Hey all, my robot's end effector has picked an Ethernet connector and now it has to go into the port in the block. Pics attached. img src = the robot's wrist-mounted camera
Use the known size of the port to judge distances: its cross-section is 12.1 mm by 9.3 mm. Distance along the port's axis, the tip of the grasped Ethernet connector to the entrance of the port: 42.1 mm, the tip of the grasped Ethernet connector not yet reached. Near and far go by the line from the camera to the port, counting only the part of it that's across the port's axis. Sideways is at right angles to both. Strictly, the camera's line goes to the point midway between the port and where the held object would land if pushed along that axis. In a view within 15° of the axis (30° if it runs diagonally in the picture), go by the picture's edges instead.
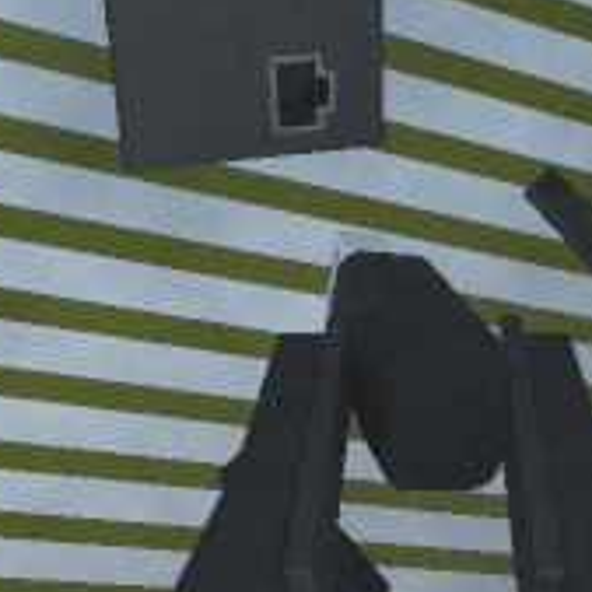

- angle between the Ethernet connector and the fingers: 18.9°

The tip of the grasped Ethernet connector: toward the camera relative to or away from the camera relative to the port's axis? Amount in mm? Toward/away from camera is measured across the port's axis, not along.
away, 12 mm

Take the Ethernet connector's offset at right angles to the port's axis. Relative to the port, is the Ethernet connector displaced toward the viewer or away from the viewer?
Away from the viewer
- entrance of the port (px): [296, 94]
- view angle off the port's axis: 20.2°
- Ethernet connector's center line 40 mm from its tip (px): [438, 400]

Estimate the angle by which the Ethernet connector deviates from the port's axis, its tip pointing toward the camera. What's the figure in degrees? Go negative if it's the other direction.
-7.4

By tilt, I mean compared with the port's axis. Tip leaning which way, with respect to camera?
Away from the camera.

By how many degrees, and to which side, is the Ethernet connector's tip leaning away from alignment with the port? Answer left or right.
4.2 degrees, left
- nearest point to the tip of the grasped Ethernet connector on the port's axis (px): [344, 188]

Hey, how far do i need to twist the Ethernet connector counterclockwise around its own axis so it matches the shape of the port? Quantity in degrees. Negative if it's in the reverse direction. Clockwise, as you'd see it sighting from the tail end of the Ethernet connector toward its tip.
12.9

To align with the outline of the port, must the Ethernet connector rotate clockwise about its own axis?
no
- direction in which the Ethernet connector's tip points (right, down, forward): [-0.29, -0.20, 0.94]
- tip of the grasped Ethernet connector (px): [352, 270]
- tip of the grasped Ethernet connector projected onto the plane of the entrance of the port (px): [304, 161]
